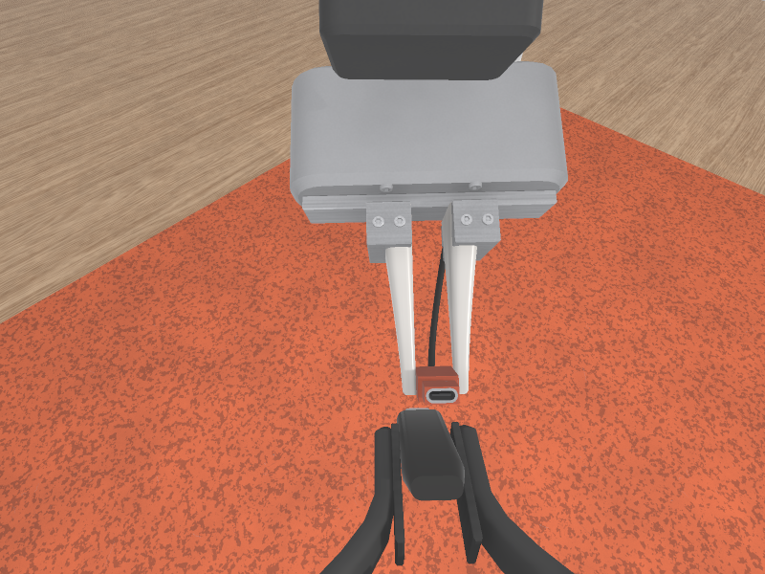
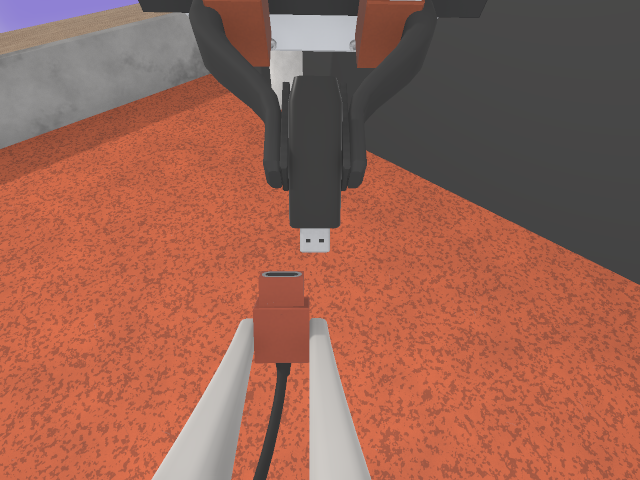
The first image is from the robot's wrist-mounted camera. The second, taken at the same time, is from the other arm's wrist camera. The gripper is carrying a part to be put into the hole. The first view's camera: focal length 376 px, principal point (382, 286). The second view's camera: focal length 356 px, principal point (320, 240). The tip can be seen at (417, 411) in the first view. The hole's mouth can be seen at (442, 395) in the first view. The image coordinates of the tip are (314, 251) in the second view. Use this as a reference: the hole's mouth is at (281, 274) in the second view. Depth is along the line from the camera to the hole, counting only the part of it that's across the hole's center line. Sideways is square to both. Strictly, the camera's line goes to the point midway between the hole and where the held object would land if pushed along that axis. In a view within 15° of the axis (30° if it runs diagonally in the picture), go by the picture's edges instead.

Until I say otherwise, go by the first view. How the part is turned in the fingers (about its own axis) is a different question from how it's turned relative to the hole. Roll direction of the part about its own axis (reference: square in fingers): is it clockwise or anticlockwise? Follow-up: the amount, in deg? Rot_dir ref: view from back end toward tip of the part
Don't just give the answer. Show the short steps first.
Across its tip, its midline runs from (404, 411) to (429, 411)
Square in the fingers, that would run from (404, 411) to (429, 411)
So it's rolled about 0°
Answer: 0 degrees

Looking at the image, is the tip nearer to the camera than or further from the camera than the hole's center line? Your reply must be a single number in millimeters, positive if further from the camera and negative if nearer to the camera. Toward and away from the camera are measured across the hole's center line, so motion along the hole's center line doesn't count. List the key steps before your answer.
The first view: tip at (417, 411), hole at (442, 395)
The second view: tip at (314, 251), hole at (281, 274)
Let g be the gap along the axis, d the offset away from the first view's camera, and s the offset to the right in the first view
s ≈ -9.6 mm
In the first view it looks 1.0 mm out along the axis: 0.33 g + 0.94 d + 0.1 s = 1.0
In the second view it looks 6.1 mm out along the axis: 0.96 g + 0.29 d - 0.08 s = 6.1
Solving: g = 5.5 mm, d = 0.2 mm
Answer: 0.2
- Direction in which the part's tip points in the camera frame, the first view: [0.00, -0.02, 1.00]
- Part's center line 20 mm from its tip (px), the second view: (315, 178)
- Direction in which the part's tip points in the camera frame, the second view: [-0.01, 0.98, 0.20]
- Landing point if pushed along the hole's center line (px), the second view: (314, 270)
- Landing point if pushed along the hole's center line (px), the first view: (415, 405)

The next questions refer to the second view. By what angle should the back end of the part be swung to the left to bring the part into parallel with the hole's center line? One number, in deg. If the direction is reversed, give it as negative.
0
